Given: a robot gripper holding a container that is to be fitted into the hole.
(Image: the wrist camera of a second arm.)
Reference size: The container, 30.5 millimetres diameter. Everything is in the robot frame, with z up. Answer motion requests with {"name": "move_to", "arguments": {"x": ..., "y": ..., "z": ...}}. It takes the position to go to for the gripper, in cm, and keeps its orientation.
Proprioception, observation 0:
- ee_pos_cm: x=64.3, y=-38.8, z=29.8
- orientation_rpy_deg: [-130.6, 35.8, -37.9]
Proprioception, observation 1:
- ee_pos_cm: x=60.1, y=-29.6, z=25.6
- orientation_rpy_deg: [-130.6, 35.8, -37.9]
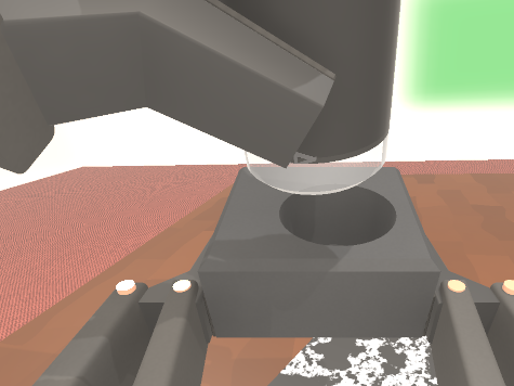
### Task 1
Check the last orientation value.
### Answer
[-130.6, 35.8, -37.9]
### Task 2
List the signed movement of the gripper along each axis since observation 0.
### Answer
x=-4.2, y=9.2, z=-4.2
